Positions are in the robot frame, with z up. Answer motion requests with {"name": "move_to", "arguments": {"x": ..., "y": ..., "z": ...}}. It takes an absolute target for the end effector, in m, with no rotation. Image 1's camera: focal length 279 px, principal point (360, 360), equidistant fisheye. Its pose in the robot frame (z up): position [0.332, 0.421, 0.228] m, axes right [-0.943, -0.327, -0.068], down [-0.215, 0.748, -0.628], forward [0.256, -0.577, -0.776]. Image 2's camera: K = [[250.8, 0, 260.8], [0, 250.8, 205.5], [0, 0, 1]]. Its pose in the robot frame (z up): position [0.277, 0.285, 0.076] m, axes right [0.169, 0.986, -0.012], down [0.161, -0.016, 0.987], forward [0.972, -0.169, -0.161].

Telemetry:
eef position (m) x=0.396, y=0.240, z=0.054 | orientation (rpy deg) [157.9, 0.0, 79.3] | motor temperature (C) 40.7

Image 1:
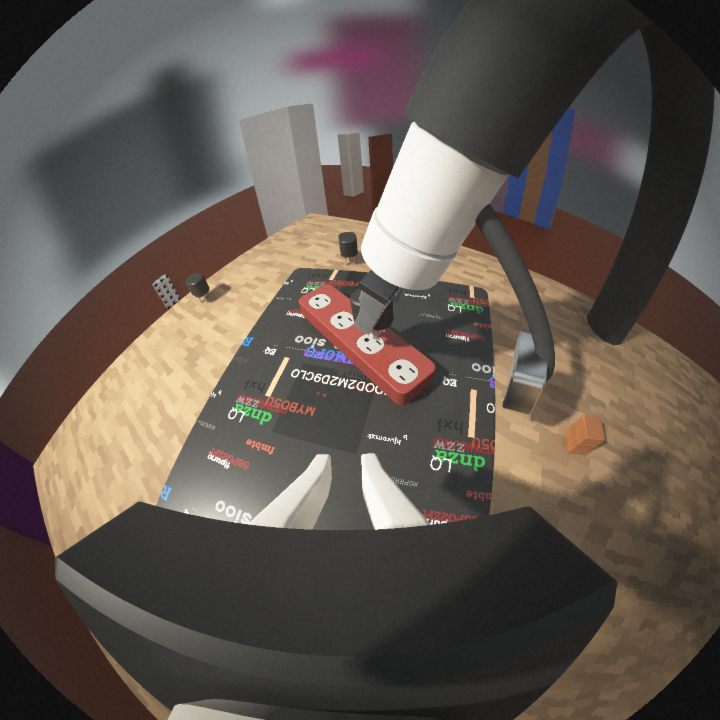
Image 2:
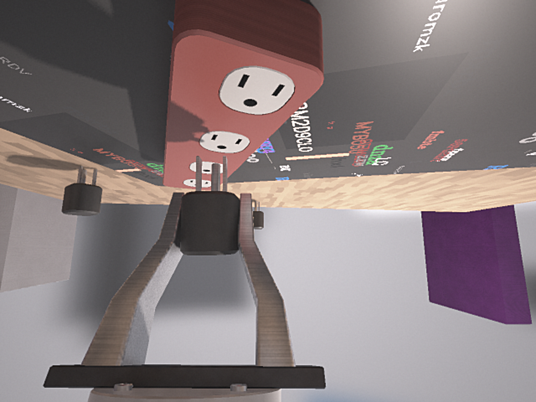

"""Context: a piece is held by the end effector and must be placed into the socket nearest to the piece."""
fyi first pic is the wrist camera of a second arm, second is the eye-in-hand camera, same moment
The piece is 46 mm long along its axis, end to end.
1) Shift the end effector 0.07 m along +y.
{"name": "move_to", "arguments": {"x": 0.396, "y": 0.310, "z": 0.054}}
